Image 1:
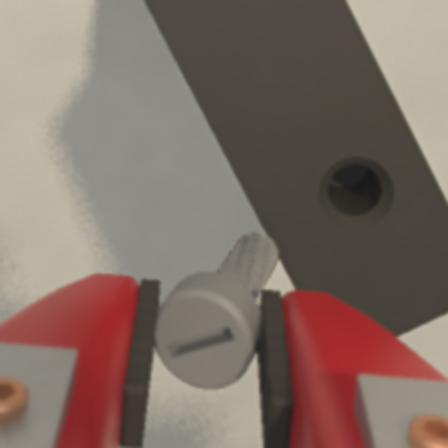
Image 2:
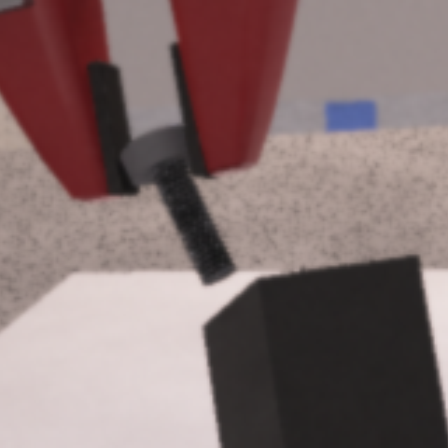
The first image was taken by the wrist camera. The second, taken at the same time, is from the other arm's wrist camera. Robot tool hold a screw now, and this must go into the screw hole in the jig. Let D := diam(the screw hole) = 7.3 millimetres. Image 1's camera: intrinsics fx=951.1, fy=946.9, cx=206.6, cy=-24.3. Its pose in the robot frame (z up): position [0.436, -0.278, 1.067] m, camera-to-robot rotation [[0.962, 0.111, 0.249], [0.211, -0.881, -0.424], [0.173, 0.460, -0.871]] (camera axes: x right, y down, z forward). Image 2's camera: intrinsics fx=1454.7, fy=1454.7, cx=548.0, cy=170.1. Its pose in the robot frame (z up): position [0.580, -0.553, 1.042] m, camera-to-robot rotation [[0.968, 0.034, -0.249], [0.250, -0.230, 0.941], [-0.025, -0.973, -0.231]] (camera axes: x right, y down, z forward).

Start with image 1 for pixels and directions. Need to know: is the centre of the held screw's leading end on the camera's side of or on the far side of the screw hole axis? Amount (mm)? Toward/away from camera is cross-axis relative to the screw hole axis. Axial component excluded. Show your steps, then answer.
Image 1: tip at (257, 252), screw hole at (356, 193)
Image 2: tip at (220, 277), screw hole at (320, 284)
Let g be the gap along the axis, d the offset away from image 1's camera, and s the offset to the right in image 1
s ≈ -14.5 mm
In image 1 it looks 2.3 mm out along the axis: 0.35 g + 0.92 d + 0.15 s = 2.3
In image 2 it looks 3.5 mm out along the axis: 0.99 g + 0.11 d = 3.5
Solving: g = 3.1 mm, d = 3.7 mm
Answer: 3.7 mm to the far side
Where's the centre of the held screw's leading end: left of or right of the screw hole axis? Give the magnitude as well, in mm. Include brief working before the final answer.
Tip at (257, 252), screw hole at (356, 193)
Gap along the axis ≈ 3.1 mm
Pushed straight in, it lands at (256, 243)
Its miss has a component of 108.9 px left
Scale that way ≈ 7.49 px/mm
Offset = 108.9 / 7.49 = 14.5 mm
Answer: 14.5 mm left
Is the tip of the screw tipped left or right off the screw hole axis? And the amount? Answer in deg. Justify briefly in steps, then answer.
Tip at (257, 252)
20 mm back along its center line: (211, 324)
If it were straight, that would be at (264, 324)
The difference has a component of 51.6 px left
At about 9.03 px/mm, that's 51.6 / 9.03 = 5.7 mm
Its rear end leans asin(5.7 / 20) = 17° that way, so its tip points right
Answer: 17° right
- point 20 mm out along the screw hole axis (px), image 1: (381, 252)
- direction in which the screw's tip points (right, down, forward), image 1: [0.30, -0.12, 0.94]
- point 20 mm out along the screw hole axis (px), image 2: (299, 159)
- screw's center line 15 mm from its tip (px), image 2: (178, 191)
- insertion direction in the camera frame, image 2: [0.18, 0.97, -0.16]
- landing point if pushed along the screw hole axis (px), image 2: (223, 298)
